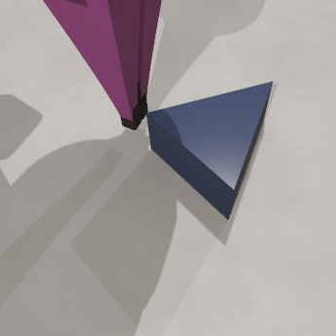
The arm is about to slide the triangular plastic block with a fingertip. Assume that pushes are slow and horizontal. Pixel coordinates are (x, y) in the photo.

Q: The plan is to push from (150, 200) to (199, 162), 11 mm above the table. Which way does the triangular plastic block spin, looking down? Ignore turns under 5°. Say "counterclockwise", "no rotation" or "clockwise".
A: no rotation
